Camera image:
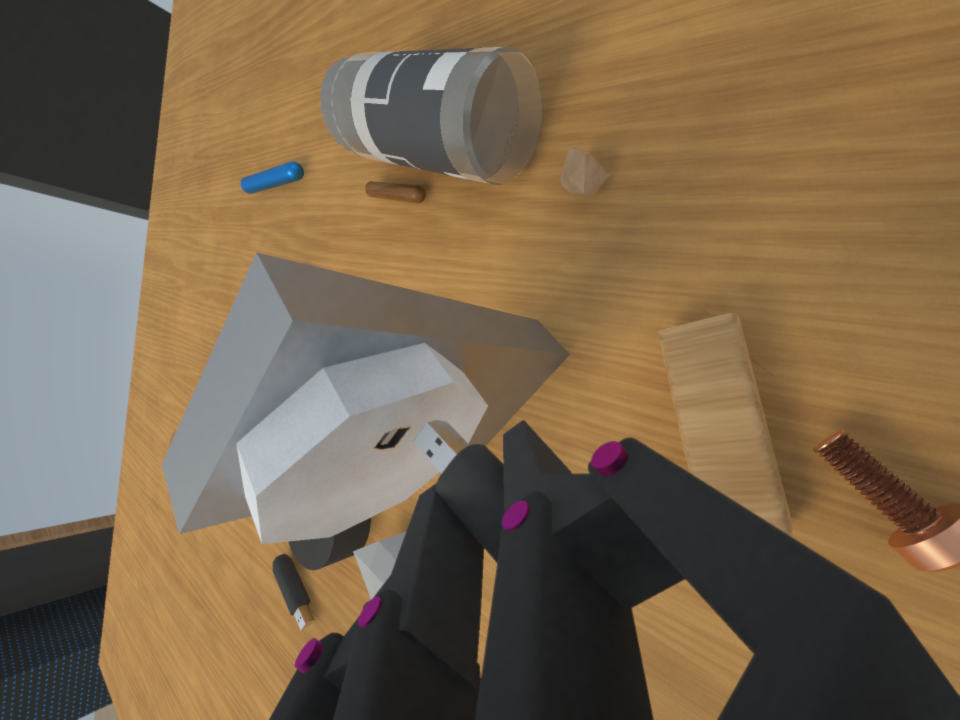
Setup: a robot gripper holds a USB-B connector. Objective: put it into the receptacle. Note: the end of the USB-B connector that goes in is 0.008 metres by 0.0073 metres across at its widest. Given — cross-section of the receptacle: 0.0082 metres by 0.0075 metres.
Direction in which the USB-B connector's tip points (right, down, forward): [-0.66, -0.56, 0.50]

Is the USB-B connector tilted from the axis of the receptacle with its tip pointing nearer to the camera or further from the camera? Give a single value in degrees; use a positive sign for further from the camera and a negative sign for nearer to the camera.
6

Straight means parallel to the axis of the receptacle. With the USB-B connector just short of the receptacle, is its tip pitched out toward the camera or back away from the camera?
Back away from the camera

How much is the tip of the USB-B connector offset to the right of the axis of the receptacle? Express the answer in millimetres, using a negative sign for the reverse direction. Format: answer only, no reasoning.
9

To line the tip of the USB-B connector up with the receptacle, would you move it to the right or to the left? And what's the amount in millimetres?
9 mm left
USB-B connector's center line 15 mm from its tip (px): (468, 476)
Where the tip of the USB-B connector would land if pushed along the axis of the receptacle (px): (414, 409)

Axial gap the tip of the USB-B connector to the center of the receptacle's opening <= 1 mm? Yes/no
No
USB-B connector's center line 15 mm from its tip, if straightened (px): (461, 484)

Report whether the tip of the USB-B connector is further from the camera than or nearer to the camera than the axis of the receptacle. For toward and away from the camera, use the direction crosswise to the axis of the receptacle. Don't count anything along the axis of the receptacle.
Nearer
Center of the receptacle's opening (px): (391, 438)
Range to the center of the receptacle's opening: 11.2 cm
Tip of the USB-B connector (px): (428, 432)
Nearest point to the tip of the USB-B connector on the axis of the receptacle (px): (404, 461)

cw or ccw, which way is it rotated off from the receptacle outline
cw

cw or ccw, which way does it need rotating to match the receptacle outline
ccw
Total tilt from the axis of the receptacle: 10 degrees
